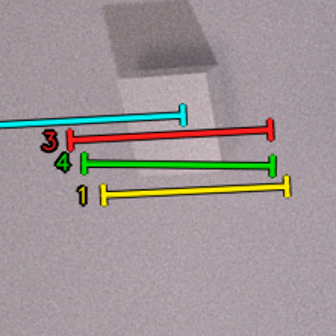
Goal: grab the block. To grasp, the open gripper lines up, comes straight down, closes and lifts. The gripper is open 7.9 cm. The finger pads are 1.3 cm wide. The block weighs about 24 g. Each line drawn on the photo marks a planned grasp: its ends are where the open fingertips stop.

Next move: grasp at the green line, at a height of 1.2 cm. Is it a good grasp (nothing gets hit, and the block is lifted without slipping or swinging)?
Yes.
